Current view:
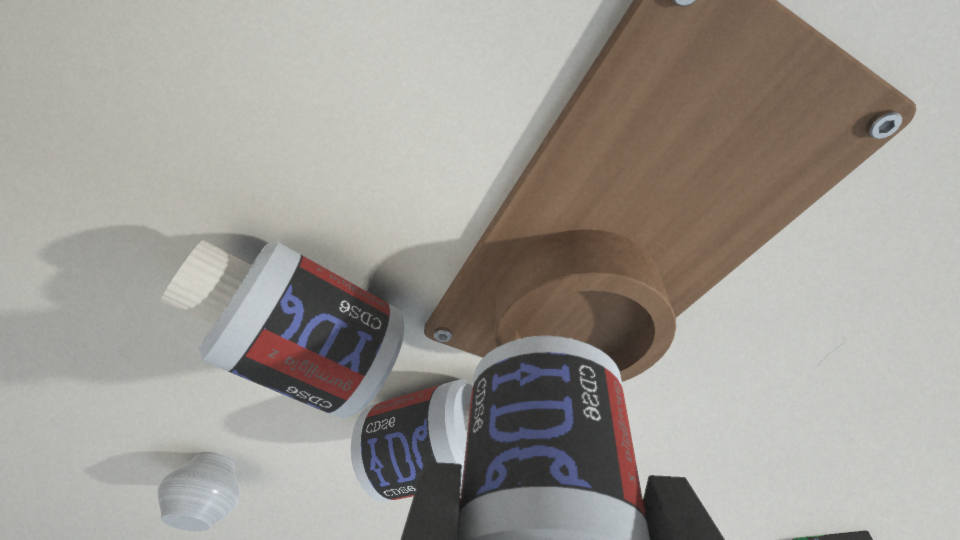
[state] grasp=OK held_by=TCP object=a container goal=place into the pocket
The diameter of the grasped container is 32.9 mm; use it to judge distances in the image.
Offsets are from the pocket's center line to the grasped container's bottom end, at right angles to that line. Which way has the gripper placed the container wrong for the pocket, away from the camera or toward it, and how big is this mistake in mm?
Toward the camera, 2 mm.
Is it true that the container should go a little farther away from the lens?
Yes
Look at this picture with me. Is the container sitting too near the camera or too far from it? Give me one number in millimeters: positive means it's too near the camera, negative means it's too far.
+2 mm
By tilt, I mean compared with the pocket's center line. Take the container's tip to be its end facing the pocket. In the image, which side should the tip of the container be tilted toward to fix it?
Left
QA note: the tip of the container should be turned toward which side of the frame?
Left
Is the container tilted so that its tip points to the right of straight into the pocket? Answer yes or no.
yes
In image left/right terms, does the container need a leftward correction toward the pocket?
No
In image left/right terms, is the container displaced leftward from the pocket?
Yes
